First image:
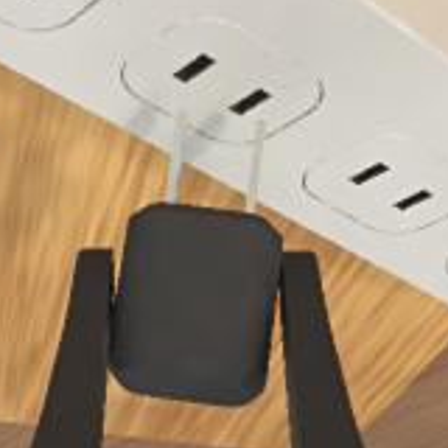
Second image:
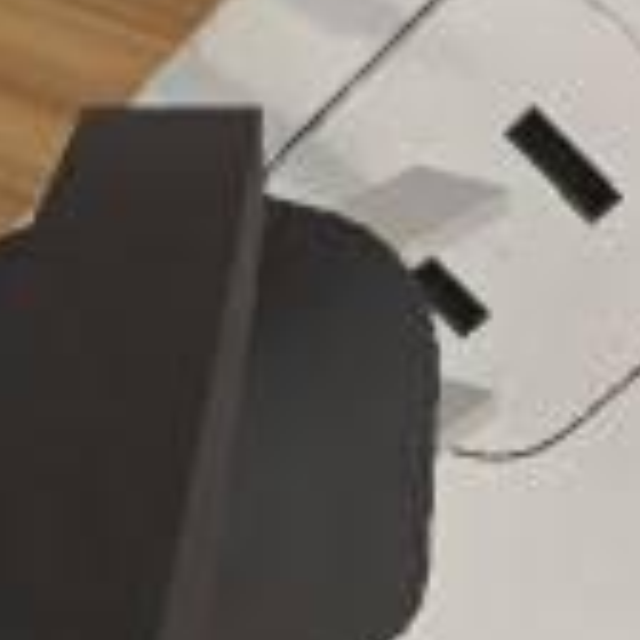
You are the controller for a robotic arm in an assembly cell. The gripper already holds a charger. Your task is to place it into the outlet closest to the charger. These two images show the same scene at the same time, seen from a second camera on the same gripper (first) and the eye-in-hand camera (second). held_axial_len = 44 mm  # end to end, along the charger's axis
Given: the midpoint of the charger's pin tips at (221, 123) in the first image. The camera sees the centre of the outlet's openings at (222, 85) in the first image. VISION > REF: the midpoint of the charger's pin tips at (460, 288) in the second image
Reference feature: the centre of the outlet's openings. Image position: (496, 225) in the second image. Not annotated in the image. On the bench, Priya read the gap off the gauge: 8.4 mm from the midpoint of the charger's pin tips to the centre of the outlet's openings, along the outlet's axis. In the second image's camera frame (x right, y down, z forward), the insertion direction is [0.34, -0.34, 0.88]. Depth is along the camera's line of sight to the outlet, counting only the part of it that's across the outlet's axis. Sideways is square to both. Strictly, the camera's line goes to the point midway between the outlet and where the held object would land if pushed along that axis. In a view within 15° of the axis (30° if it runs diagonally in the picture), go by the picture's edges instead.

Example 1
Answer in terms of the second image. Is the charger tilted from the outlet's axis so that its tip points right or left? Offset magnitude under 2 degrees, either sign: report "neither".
right
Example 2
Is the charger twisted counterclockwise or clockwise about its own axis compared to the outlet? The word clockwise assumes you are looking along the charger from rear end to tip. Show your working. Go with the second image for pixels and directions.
Across its tip, its midline runs from (454, 399) to (466, 174)
Matched to the outlet, that would run from (389, 353) to (535, 220)
So it's rolled about 41° counterclockwise
Final answer: counterclockwise
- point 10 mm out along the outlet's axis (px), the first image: (221, 134)
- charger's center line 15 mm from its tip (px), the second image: (315, 376)
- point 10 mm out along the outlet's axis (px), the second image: (437, 296)
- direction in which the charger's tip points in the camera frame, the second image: [0.50, -0.22, 0.84]
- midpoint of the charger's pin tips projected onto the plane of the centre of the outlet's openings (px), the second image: (508, 229)
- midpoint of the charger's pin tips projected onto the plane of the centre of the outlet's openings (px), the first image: (223, 82)
